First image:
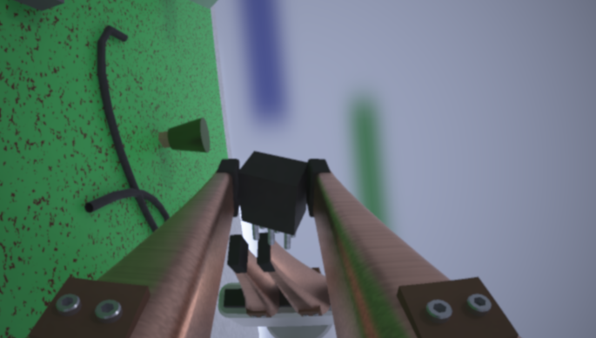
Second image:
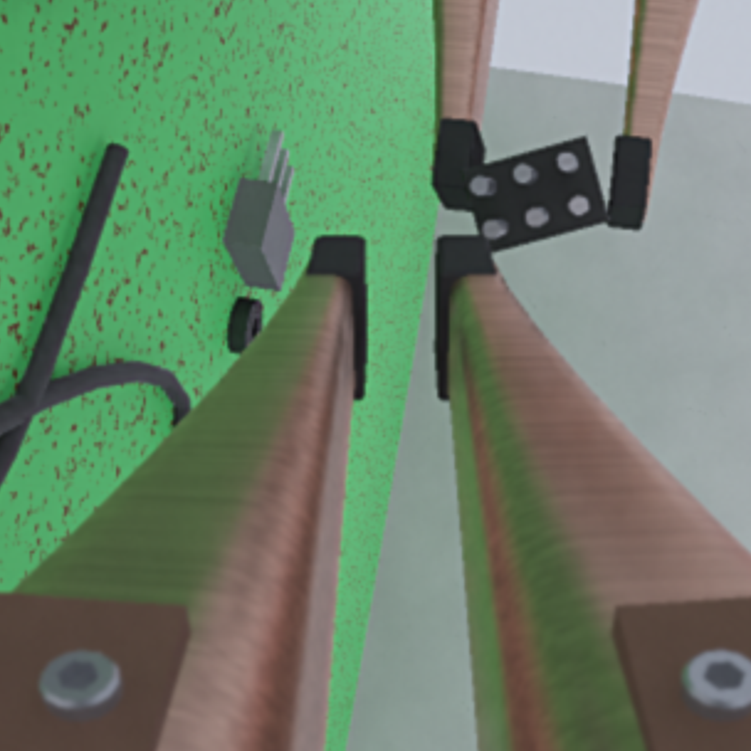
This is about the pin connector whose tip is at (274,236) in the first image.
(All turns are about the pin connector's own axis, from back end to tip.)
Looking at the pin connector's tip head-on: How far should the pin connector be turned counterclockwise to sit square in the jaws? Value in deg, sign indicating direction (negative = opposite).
-21
